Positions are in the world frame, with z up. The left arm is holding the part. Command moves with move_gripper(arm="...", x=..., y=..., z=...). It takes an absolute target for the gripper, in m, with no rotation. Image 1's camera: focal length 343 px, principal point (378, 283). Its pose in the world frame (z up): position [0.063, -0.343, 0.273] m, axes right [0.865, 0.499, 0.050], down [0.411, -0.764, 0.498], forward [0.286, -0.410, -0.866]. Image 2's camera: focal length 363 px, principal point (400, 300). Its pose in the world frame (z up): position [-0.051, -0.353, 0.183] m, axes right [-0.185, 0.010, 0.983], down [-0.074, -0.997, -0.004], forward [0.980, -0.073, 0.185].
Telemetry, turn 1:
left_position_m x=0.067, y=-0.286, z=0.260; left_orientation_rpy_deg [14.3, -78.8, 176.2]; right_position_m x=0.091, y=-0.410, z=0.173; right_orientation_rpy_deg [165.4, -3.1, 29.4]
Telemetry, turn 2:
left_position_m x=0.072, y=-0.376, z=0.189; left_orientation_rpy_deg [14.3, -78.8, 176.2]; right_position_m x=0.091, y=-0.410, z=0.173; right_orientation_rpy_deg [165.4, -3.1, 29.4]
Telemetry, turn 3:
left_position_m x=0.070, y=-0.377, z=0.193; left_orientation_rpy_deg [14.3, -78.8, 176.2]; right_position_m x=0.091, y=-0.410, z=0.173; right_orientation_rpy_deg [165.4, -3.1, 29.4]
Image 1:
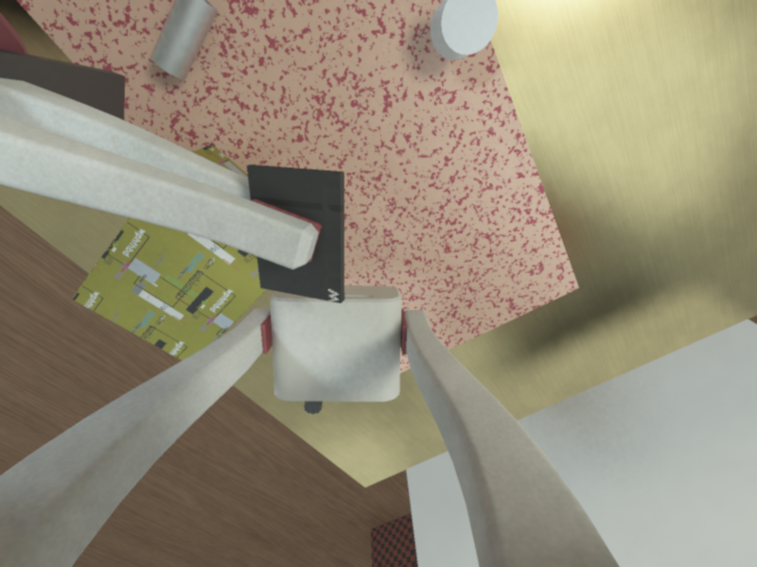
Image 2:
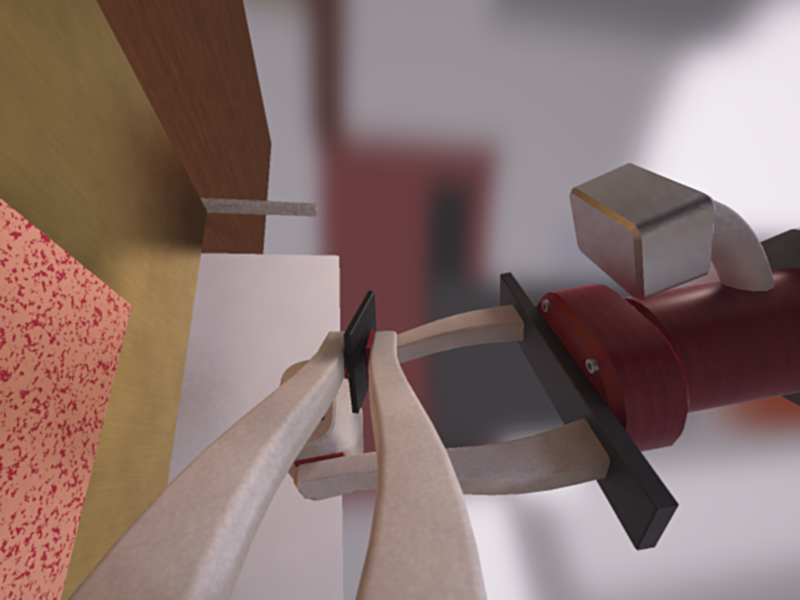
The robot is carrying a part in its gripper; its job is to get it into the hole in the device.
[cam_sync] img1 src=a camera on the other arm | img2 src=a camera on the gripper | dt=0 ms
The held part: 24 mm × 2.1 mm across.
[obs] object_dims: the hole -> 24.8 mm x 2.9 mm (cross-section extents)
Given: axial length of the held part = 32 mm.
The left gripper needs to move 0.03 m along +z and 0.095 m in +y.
move_gripper(arm="left", x=0.070, y=-0.282, z=0.223)
